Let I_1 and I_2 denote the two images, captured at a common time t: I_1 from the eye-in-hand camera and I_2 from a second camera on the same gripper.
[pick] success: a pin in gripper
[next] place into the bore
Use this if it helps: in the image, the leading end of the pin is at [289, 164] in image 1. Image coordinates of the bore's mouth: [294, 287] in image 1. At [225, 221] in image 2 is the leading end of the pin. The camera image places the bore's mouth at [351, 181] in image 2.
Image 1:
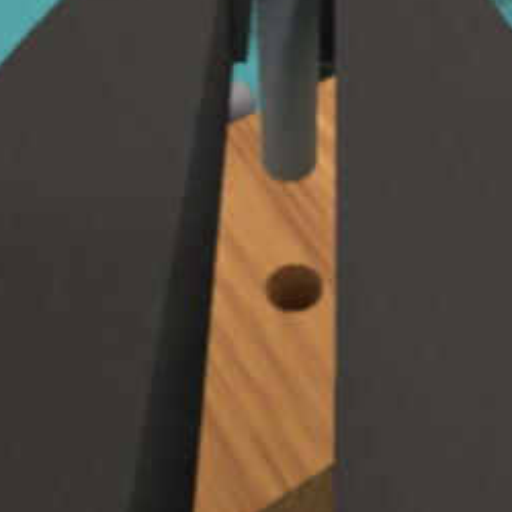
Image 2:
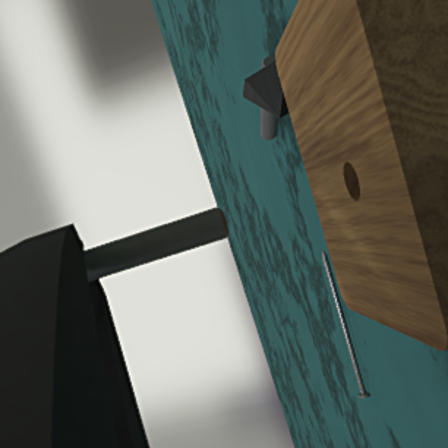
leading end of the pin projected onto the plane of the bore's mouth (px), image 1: [294, 288]
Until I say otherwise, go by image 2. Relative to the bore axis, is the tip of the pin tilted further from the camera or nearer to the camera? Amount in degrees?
further, 3 degrees
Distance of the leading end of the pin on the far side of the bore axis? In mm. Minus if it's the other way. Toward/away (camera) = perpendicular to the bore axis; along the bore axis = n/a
-0.1
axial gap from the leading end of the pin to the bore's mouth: 26.1 mm
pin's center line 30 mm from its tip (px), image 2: [93, 264]
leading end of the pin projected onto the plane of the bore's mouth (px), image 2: [351, 181]
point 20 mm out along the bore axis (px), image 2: [253, 212]
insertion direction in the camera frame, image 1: [-0.01, 0.78, 0.62]
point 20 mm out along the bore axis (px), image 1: [290, 195]
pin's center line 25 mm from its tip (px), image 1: [287, 20]
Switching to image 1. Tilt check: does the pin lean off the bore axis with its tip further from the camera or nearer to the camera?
further
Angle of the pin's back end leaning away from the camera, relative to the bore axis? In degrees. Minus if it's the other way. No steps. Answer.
-3
